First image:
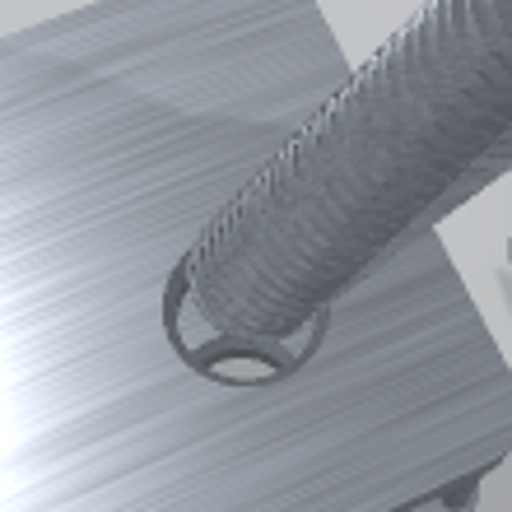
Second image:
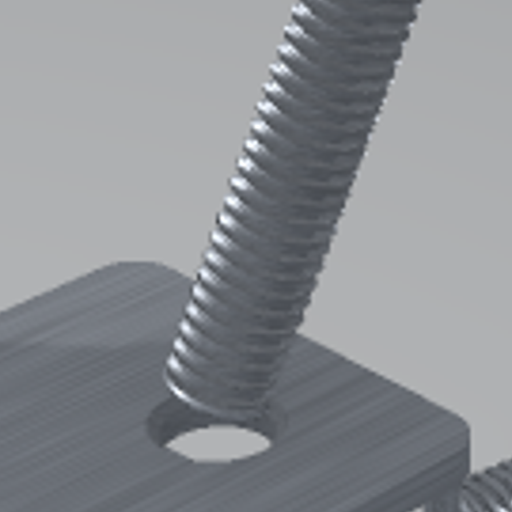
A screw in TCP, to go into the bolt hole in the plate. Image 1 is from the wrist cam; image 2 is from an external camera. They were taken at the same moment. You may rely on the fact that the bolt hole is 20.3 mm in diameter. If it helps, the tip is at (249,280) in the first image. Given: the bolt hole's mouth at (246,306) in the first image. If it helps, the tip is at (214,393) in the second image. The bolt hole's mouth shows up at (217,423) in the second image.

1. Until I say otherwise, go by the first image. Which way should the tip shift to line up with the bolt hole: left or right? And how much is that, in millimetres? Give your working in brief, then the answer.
Tip at (249,280), bolt hole at (246,306)
Gap along the axis ≈ 4.6 mm
Pushed straight in, it lands at (248,293)
Its miss has a component of 1.7 px right
Scale that way ≈ 6.91 px/mm
Offset = 1.7 / 6.91 = 0.2 mm
Final answer: 0.2 mm left

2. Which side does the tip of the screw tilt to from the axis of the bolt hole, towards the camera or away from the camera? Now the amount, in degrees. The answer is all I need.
2° away

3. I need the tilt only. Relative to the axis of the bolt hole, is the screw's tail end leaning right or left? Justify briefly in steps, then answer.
Tip at (249,280)
50 mm back along its center line: (412,135)
If it were straight, that would be at (263,99)
The difference has a component of 152.9 px right
At about 8.81 px/mm, that's 152.9 / 8.81 = 17.4 mm
Its tail end leans asin(17.4 / 50) = 20° that way, so its tip points left
Final answer: right

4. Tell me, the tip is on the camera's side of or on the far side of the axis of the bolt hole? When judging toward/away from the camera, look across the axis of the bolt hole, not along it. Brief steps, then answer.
The first image: tip at (249,280), bolt hole at (246,306)
The second image: tip at (214,393), bolt hole at (217,423)
Let g be the gap along the axis, d the offset away from the first image's camera, and s the offset to the right in the first image
s ≈ 0.2 mm
In the first image it looks 3.7 mm out along the axis: 0.39 g + 0.92 d = 3.7
In the second image it looks 5.0 mm out along the axis: 0.85 g + 0.51 d + 0.12 s = 5.0
Solving: g = 4.6 mm, d = 2.1 mm
Final answer: far side

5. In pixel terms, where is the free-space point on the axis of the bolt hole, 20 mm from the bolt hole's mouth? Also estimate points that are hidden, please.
(249,247)

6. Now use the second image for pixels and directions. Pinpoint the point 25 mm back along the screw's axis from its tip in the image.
(261,266)

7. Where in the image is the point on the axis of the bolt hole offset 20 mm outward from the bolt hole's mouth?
(213,320)

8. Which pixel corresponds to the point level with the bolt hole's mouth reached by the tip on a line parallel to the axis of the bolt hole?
(215,416)
